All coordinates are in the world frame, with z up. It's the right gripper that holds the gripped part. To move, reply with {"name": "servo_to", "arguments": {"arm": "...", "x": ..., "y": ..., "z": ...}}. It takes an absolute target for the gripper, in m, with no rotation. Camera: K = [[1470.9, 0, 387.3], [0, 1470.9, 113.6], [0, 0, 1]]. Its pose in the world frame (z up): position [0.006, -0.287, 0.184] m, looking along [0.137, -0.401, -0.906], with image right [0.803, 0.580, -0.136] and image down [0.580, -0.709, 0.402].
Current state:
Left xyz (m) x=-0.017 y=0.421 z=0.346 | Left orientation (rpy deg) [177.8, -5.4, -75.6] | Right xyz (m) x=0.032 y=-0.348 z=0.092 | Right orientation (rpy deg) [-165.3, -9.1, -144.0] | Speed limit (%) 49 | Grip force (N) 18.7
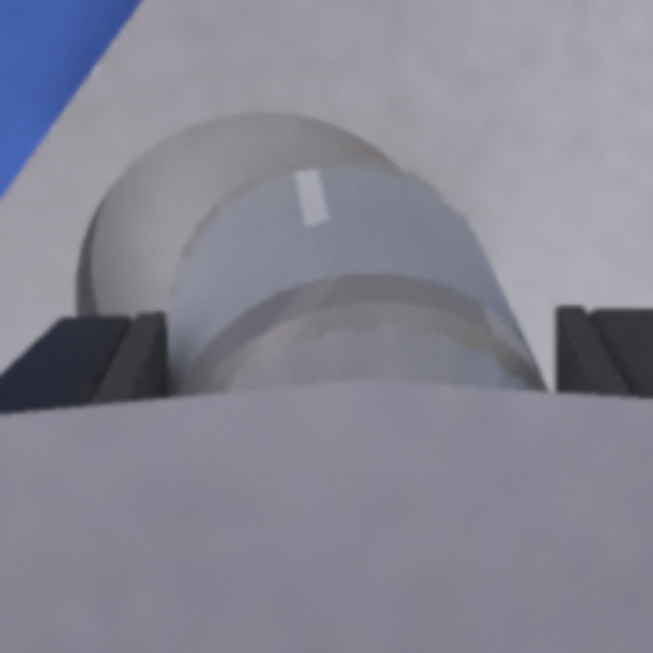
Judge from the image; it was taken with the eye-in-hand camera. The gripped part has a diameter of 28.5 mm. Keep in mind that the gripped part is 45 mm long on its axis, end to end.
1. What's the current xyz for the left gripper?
x=-0.017 y=0.421 z=0.346
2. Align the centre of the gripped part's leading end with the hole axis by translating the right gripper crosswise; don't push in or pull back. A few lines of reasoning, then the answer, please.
Now at x=0.032 y=-0.348 z=0.092
Move by x=-0.005 y=-0.004 z=0.001
x: 0.032 - 0.005 = 0.027
y: -0.348 - 0.004 = -0.352
z: 0.092 + 0.001 = 0.093
Final answer: {"name": "servo_to", "arguments": {"arm": "right", "x": 0.027, "y": -0.352, "z": 0.093}}
